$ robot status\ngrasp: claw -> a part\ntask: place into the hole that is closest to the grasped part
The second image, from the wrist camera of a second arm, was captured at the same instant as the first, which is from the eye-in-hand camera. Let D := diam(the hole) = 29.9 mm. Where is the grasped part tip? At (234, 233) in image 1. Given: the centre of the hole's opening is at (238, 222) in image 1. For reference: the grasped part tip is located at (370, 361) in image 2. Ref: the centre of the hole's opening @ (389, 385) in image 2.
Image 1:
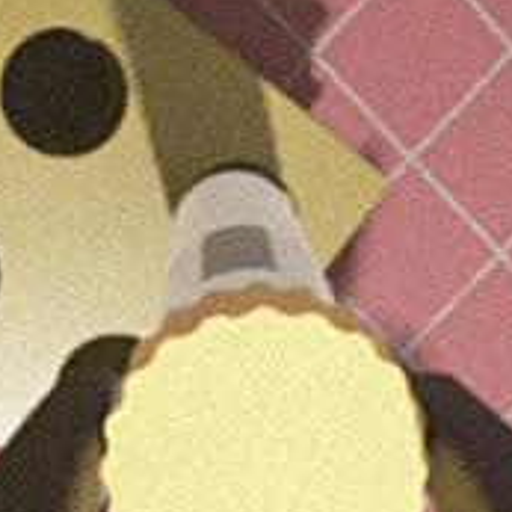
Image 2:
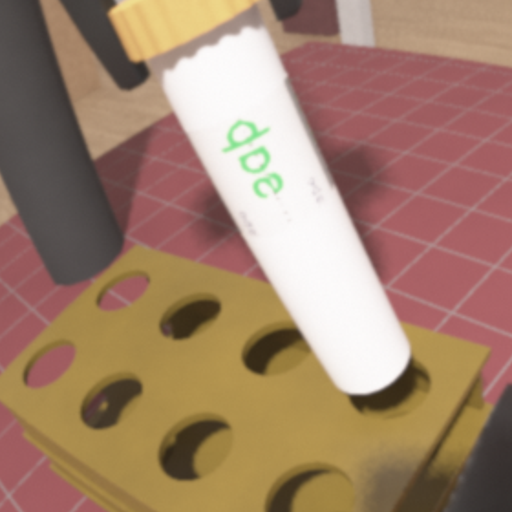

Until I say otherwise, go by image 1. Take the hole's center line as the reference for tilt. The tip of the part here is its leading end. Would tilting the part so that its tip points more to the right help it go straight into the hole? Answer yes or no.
no
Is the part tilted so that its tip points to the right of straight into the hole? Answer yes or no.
yes
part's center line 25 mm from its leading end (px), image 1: (237, 256)
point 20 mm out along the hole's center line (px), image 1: (258, 238)
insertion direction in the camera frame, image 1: [-0.19, -0.26, 0.95]
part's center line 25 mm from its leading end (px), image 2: (341, 309)
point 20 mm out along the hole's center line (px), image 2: (379, 345)
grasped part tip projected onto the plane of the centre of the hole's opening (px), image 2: (377, 387)
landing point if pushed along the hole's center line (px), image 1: (222, 222)
